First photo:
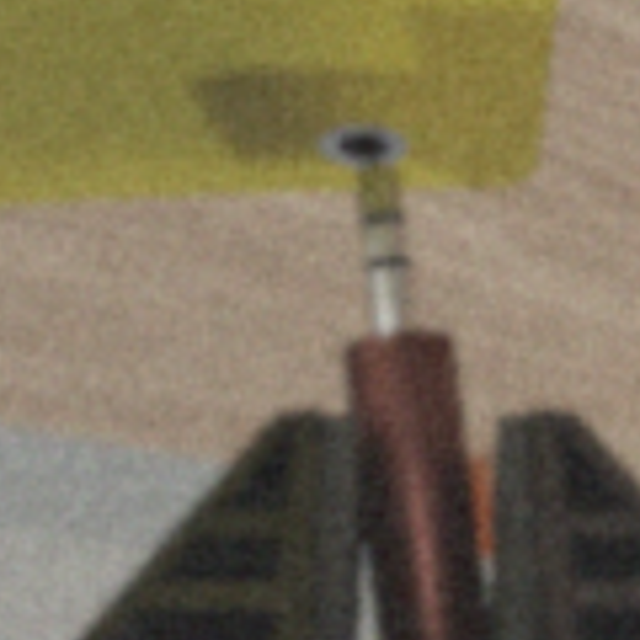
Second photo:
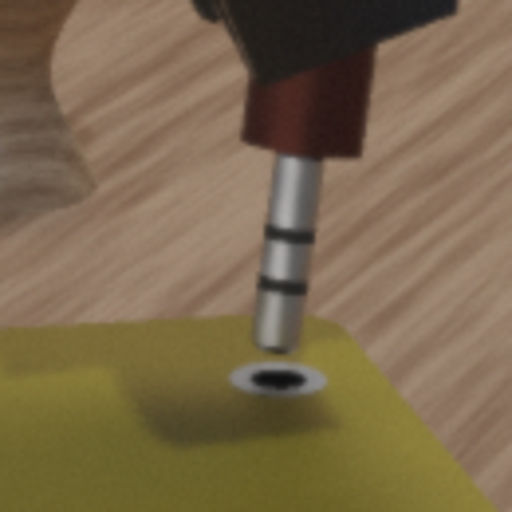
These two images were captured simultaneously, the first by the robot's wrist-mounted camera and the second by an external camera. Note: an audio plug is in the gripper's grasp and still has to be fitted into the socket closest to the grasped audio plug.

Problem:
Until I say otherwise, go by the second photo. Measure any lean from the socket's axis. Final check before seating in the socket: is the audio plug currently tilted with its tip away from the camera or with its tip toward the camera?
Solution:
It is tilted with its tip 9° toward the camera.
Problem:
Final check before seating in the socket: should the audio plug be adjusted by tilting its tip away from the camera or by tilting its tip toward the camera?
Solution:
It should be adjusted by tilting its tip 9° away from the camera.
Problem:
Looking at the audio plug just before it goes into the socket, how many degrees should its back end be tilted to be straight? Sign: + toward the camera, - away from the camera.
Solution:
+9°
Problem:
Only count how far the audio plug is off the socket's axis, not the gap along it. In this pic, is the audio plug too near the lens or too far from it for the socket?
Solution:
Too far
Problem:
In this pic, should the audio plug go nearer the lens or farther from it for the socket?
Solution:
Nearer
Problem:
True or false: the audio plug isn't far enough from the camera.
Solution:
False
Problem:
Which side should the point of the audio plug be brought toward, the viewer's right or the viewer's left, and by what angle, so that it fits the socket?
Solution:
The viewer's right, 6°
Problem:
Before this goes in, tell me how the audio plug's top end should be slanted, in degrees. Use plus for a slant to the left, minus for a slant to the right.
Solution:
+6°
